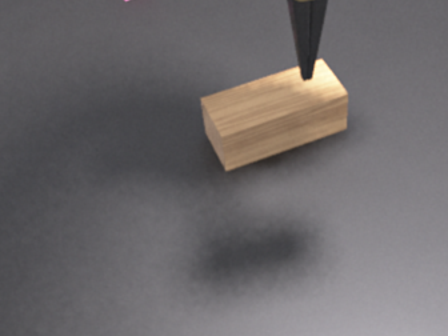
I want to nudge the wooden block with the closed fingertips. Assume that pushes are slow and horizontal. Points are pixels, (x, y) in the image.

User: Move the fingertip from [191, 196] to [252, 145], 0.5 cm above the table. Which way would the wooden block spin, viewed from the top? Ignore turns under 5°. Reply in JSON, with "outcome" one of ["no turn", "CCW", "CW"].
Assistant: {"outcome": "no turn"}
